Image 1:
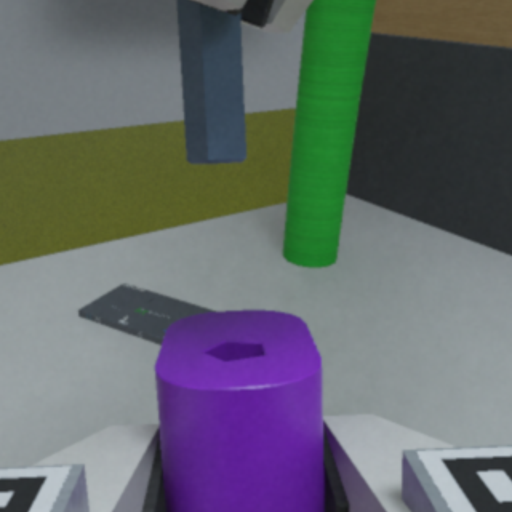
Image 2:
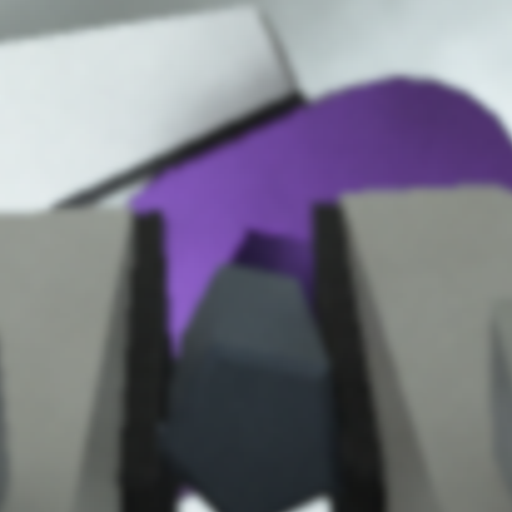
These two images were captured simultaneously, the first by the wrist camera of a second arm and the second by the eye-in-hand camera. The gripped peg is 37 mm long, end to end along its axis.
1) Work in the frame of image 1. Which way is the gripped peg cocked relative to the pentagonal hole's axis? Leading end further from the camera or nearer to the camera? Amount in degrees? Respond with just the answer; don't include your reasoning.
0°
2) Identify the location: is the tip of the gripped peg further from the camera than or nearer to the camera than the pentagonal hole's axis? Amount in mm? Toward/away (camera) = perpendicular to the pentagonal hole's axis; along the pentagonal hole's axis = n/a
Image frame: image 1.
1.9 mm nearer
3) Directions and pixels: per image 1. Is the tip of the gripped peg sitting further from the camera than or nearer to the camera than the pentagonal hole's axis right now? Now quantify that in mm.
1.9 mm nearer
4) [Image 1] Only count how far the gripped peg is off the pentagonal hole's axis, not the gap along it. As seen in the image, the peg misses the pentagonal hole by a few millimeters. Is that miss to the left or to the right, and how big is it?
To the left, 0.8 mm
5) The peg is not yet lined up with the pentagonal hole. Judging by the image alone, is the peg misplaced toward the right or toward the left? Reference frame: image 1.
Toward the left
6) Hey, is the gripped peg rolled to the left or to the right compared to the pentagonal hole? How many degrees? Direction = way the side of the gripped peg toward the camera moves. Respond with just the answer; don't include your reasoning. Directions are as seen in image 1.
0°
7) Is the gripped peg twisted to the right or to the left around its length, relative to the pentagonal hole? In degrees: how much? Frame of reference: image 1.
0°
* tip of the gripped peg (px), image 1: [219, 162]
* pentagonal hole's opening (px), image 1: [236, 349]
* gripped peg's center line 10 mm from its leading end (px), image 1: [214, 69]
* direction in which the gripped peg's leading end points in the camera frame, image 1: [0.05, 0.97, 0.22]
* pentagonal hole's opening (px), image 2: [275, 286]
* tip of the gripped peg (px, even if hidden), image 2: [246, 325]
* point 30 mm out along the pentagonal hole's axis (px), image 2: [288, 339]
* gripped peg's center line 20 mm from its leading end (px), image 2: [250, 374]
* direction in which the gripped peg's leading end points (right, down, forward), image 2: [0.01, 0.15, 0.99]
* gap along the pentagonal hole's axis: 22.9 mm
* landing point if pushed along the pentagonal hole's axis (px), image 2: [244, 286]
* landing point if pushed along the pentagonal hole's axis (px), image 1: [229, 355]
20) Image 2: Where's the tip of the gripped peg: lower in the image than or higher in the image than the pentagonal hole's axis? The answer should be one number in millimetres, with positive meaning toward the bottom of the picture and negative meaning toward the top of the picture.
0.0
